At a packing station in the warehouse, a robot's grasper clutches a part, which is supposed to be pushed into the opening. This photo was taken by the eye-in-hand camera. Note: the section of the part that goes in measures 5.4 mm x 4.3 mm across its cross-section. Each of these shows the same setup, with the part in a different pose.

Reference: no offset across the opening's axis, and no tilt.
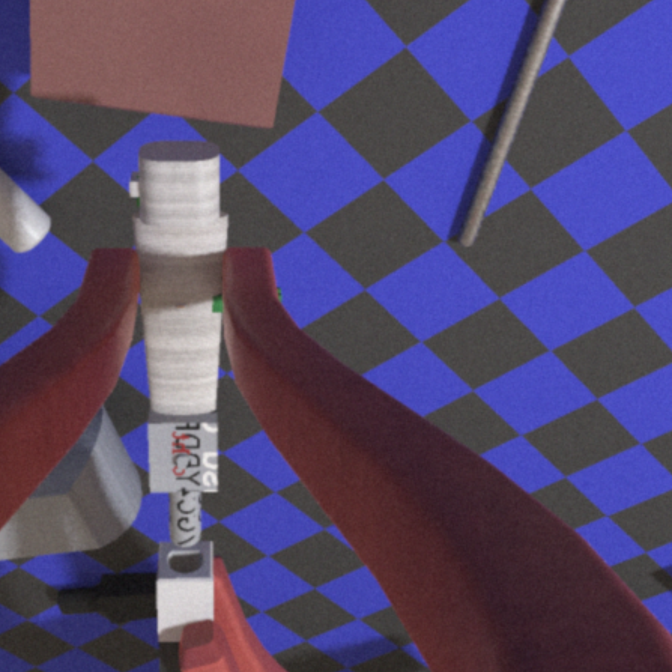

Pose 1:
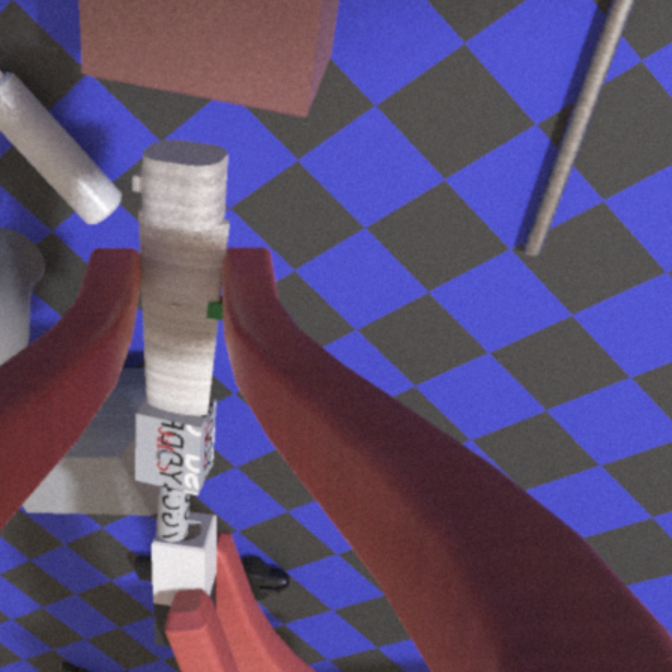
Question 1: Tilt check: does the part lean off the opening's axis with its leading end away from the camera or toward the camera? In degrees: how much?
away, 2 degrees
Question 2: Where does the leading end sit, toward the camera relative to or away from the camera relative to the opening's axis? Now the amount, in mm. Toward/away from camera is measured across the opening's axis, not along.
toward, 5 mm
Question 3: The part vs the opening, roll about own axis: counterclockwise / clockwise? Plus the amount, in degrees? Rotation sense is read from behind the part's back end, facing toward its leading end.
clockwise, 5 degrees
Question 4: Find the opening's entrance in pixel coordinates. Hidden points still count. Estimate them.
(184, 527)

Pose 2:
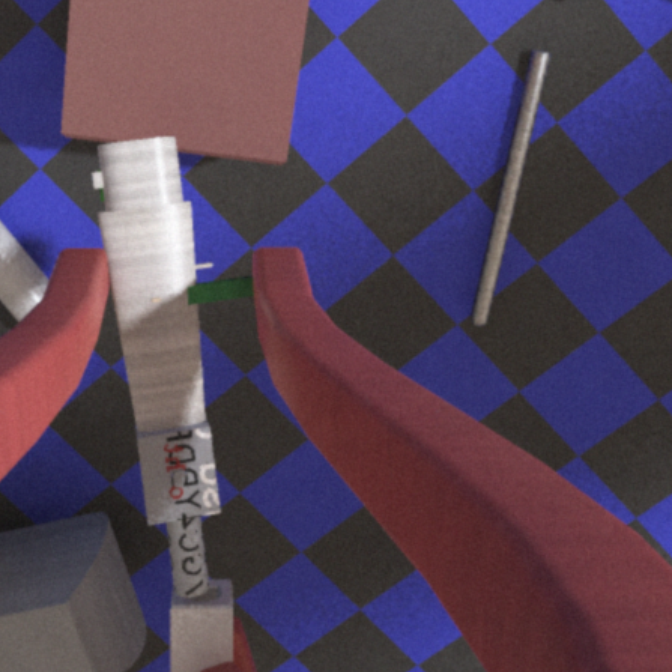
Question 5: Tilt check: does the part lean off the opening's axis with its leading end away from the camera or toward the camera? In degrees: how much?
0 degrees
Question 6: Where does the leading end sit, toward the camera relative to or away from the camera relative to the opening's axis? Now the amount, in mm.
toward, 4 mm
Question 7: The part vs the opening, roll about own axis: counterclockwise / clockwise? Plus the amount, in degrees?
counterclockwise, 7 degrees
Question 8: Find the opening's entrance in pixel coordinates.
(202, 592)

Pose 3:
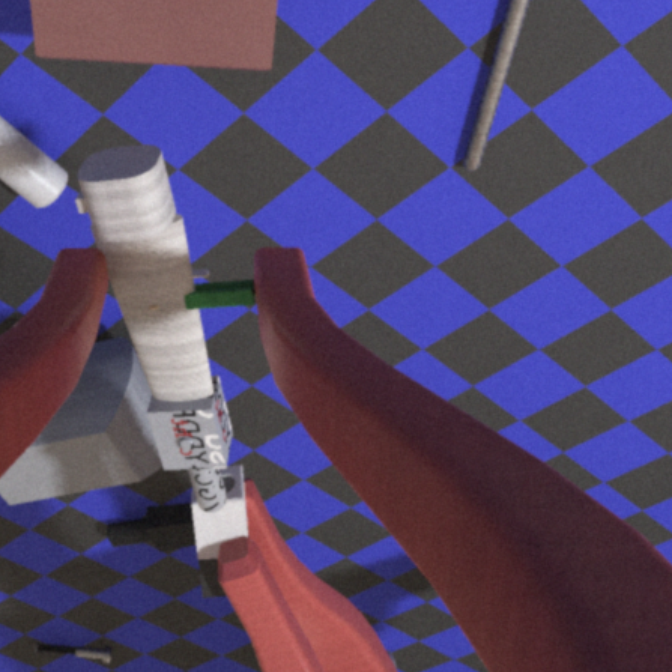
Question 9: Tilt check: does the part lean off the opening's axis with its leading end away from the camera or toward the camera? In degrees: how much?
away, 5 degrees
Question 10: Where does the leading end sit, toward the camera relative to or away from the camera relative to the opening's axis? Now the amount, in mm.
toward, 5 mm
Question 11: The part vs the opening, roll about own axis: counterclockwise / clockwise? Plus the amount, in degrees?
clockwise, 10 degrees
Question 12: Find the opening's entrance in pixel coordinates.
(217, 482)
